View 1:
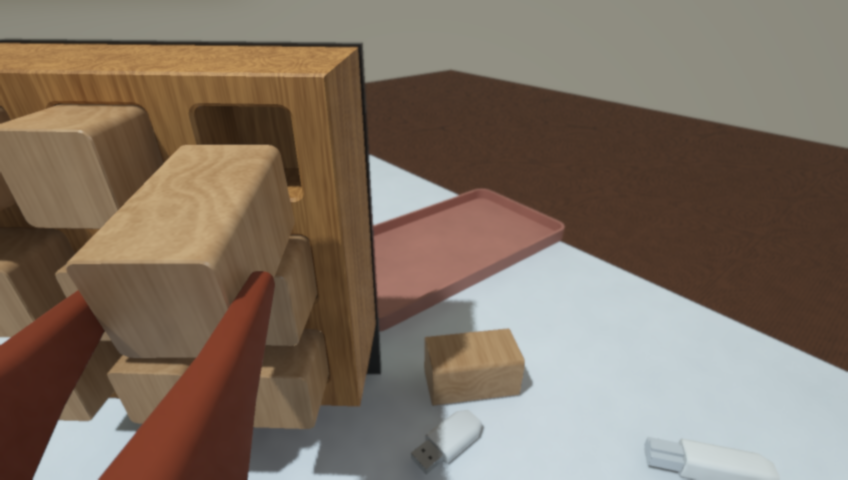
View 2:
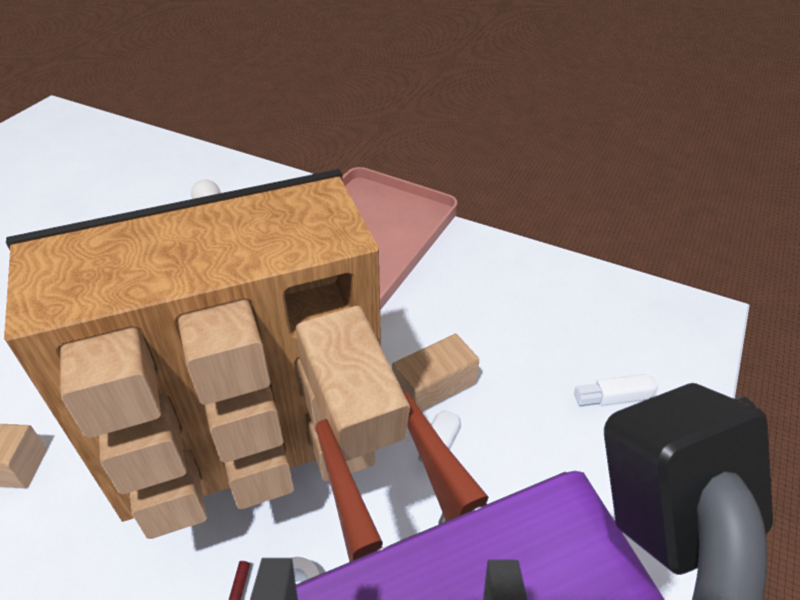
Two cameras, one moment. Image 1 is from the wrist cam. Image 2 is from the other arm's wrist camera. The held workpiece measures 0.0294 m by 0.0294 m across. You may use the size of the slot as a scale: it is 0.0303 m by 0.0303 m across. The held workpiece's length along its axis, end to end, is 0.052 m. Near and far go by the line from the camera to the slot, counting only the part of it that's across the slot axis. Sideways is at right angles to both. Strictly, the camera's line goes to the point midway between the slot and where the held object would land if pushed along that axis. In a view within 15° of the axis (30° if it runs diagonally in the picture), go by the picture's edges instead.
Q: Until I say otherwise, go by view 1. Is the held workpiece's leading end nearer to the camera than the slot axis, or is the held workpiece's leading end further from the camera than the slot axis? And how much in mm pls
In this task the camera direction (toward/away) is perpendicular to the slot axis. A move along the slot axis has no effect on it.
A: further, 5 mm
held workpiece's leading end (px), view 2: (329, 333)
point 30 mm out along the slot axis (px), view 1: (206, 194)
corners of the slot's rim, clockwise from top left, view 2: (283, 290), (352, 272), (355, 321), (292, 338)
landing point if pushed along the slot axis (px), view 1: (253, 175)
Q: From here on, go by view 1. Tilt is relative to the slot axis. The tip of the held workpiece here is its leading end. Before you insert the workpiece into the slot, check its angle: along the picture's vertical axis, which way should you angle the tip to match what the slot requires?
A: Down
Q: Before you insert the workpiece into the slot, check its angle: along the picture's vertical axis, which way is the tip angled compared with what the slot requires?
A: Up
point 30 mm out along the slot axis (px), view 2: (341, 355)
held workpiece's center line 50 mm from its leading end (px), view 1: (167, 306)
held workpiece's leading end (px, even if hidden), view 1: (240, 189)
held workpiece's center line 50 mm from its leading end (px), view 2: (372, 429)
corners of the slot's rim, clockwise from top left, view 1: (189, 106), (288, 107), (302, 199), (213, 197)
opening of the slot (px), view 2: (321, 306)
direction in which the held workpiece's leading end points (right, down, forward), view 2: [-0.40, -0.72, 0.56]
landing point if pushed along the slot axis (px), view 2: (322, 317)
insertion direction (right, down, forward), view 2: [-0.36, -0.66, 0.66]
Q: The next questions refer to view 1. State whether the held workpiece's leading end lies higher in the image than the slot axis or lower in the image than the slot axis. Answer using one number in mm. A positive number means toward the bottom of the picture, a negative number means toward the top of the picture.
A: 5
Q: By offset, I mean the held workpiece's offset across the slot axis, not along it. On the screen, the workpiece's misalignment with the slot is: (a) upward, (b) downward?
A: (b) downward
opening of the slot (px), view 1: (248, 155)
